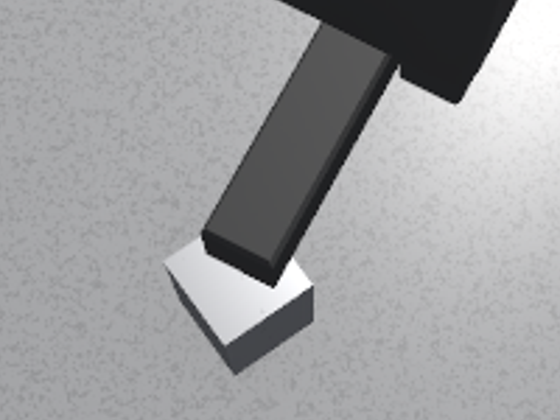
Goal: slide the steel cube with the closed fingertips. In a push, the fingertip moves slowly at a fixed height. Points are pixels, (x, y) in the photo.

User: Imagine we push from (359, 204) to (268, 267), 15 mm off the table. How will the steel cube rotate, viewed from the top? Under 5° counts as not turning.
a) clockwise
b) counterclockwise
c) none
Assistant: c
